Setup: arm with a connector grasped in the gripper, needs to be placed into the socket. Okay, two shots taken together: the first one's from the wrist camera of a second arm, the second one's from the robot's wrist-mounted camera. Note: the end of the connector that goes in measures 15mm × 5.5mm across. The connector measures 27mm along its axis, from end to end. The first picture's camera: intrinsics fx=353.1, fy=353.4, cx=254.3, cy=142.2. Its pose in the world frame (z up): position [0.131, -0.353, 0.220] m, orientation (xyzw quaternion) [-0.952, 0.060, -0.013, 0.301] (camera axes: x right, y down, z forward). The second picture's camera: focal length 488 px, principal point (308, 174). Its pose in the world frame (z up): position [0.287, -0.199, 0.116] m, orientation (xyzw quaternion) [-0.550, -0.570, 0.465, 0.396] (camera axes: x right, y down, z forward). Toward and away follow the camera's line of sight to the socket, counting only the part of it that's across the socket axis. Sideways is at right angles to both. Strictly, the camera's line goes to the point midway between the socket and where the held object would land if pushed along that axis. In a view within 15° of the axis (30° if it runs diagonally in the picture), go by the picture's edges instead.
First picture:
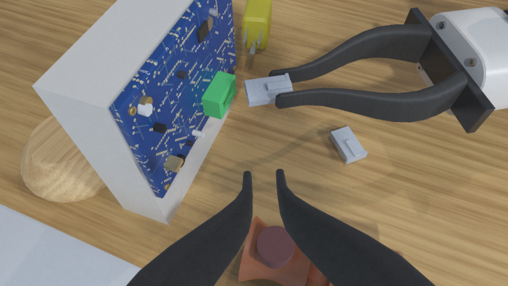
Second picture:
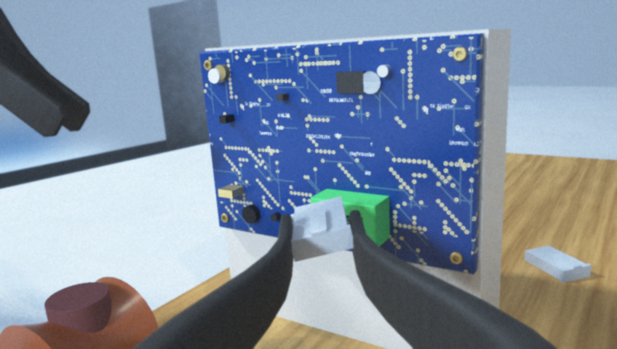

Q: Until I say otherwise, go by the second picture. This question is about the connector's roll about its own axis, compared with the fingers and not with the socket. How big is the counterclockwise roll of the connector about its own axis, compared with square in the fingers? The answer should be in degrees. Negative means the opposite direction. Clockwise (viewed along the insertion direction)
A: +11
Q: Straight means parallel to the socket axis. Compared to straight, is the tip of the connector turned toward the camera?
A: No
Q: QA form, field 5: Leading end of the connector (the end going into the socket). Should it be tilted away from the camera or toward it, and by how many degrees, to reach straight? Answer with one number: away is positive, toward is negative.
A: -26°
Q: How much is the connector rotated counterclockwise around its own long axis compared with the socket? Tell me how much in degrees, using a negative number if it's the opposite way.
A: +11
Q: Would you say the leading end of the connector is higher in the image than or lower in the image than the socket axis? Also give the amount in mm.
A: 8 mm higher
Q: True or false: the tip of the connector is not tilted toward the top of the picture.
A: False
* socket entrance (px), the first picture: (228, 97)
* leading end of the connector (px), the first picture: (246, 93)
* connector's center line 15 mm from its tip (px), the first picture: (271, 90)
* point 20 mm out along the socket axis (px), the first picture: (259, 105)
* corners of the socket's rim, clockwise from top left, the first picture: (233, 85), (233, 92), (224, 110), (223, 103)
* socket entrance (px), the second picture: (341, 223)
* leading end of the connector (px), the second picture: (320, 209)
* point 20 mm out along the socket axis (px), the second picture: (311, 244)
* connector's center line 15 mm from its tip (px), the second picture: (321, 227)
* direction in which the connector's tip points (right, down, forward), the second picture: [0.00, -0.27, 0.96]
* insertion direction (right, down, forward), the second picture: [0.53, -0.25, 0.81]
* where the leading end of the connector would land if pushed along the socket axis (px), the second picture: (338, 198)
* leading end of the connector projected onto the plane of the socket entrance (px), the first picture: (227, 88)
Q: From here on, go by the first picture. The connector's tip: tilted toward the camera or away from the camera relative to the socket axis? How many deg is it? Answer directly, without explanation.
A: 23° toward
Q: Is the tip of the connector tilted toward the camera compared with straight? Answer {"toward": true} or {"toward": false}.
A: {"toward": true}
